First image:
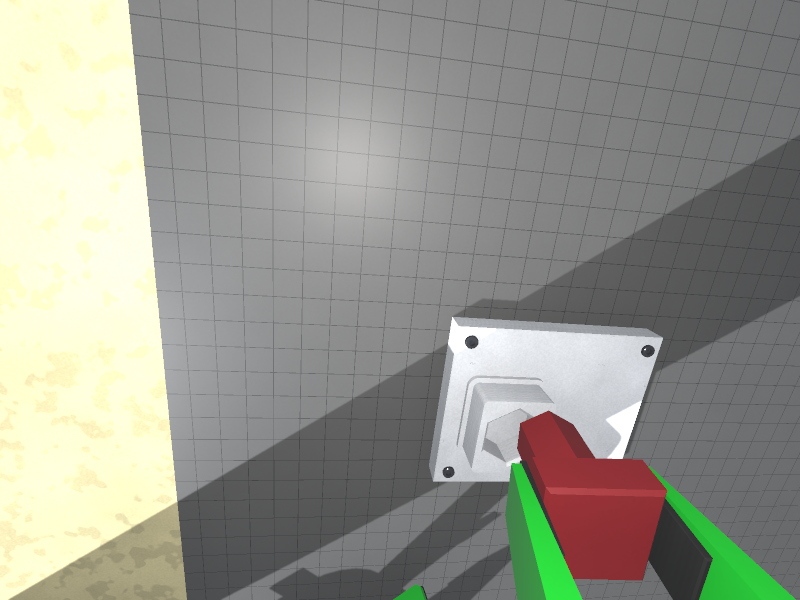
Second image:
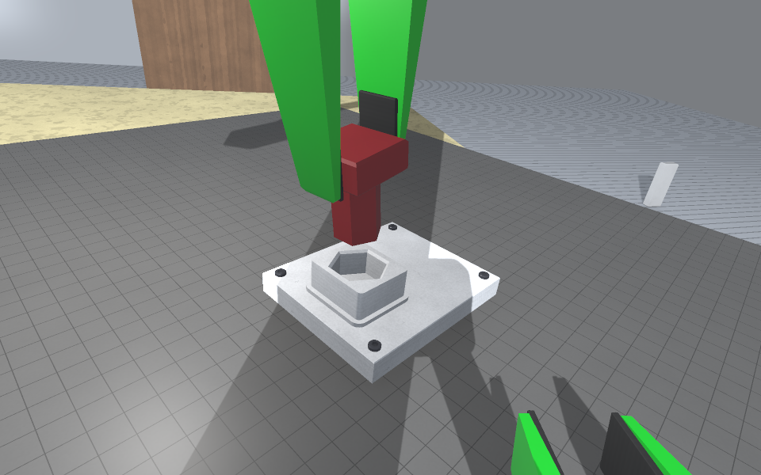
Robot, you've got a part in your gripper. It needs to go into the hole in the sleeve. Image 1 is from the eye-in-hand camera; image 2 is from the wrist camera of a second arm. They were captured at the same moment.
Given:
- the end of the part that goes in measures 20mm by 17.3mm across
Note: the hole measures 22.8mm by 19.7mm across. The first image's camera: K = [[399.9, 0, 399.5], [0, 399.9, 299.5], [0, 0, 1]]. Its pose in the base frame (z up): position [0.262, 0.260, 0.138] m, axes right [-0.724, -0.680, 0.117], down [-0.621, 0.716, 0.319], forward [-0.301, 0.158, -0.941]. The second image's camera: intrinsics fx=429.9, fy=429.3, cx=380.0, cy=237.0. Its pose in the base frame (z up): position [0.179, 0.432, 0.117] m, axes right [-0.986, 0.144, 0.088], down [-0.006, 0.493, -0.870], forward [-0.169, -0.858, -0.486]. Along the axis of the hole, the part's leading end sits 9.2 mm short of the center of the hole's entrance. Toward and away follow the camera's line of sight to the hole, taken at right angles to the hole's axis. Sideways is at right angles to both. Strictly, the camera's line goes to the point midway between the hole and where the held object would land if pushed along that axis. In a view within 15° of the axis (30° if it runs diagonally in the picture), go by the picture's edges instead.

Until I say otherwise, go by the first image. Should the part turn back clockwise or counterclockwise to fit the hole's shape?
clockwise
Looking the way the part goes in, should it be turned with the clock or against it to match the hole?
With it
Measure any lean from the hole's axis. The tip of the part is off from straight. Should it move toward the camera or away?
toward
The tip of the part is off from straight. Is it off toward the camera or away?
away
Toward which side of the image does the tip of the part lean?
Right
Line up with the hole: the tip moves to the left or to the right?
left
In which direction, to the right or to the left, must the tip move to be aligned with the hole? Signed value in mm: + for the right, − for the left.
-9.4
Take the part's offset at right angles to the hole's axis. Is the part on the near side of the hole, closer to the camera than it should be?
Yes
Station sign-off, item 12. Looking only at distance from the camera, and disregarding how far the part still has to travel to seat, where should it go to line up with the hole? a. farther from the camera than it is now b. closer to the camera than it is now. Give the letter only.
a
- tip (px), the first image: x=544, y=436
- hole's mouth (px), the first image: x=513, y=438
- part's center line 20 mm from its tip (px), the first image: x=567, y=481
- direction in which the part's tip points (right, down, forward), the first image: [0.02, -0.31, 0.95]
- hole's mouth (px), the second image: x=359, y=264
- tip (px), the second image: x=357, y=232
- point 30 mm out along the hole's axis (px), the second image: x=364, y=195
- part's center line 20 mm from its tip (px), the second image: x=355, y=188
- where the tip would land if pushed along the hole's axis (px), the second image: x=356, y=251
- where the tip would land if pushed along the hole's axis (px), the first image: x=532, y=419
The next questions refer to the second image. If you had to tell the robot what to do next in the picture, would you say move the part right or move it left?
I'd say move it right.
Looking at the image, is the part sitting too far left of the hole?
Yes
